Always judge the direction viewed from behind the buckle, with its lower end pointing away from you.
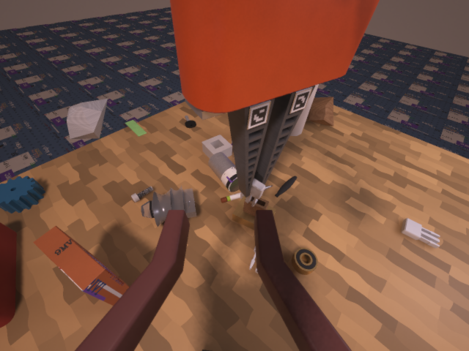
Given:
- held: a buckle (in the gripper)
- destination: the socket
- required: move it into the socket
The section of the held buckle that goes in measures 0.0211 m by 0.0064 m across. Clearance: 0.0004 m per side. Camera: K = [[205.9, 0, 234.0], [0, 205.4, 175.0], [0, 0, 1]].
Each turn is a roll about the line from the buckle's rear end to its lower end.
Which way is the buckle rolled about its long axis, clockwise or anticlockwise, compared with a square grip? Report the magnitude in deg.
20 degrees anticlockwise
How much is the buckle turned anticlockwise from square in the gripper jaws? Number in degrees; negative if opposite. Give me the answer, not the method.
20
